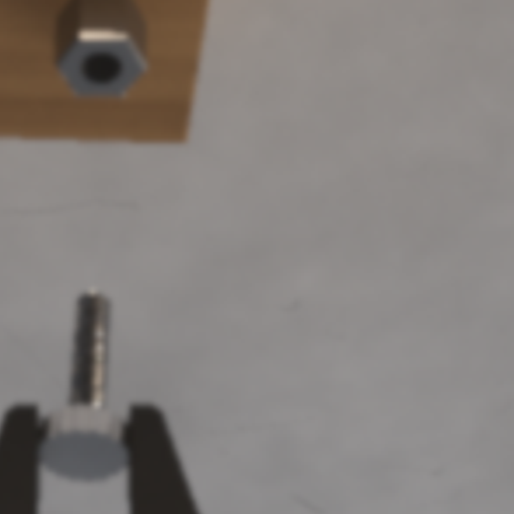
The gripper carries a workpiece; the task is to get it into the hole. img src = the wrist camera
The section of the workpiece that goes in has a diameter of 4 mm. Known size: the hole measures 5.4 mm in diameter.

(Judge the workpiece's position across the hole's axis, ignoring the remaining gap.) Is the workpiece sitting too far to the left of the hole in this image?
Yes
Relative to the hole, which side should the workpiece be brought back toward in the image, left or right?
Right
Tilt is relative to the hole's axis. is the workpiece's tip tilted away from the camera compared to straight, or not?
yes
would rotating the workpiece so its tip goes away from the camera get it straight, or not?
no
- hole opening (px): x=101, y=68
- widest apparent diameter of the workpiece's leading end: 35 px
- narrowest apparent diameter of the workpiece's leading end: 23 px
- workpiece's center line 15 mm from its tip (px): x=86, y=408
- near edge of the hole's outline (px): x=101, y=51
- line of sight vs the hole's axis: 42°
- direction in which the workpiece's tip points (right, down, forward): [0.06, -0.82, 0.58]
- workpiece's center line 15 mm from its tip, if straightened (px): x=94, y=415
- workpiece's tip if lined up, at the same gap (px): x=103, y=303
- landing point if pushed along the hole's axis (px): x=92, y=67
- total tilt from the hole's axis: 5°
